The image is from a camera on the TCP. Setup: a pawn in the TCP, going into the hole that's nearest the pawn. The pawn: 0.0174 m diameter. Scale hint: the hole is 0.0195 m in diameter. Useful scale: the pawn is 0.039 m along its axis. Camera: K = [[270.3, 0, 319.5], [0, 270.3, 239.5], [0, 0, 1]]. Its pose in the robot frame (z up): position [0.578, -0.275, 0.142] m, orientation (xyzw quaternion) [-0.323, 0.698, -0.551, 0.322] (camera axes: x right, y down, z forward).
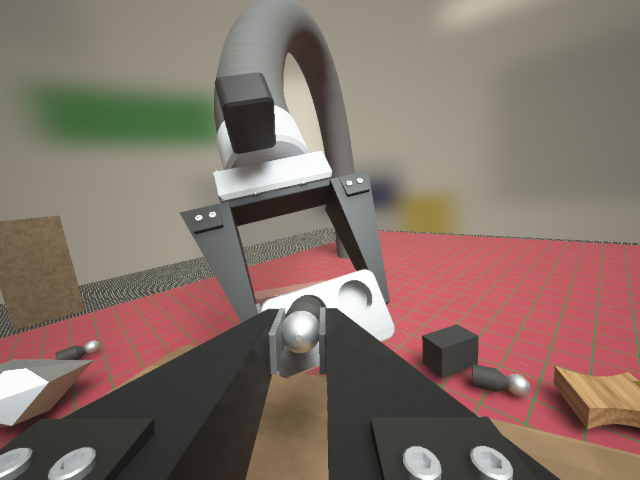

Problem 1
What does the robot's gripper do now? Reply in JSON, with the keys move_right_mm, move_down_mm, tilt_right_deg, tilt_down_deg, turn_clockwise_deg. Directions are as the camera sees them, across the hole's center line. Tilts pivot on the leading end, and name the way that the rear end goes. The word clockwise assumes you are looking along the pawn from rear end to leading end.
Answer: {"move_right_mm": 1.8, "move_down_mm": -0.1, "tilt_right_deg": 9, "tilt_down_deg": -18, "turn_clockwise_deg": 0}
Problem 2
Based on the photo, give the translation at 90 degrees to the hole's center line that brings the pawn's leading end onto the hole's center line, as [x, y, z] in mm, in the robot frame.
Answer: [-0.8, -1.6, -0.2]
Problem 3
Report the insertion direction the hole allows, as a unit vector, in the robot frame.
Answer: [0.80, -0.35, -0.48]
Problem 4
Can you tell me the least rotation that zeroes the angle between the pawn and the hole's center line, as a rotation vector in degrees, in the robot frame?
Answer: [12, 12, 10]
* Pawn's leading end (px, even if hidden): x=306, y=313
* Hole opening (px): x=309, y=313
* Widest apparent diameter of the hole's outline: 39 px
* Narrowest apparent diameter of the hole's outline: 37 px
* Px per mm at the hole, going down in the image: 2.0
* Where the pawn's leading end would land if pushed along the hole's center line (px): x=305, y=313
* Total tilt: 20 degrees
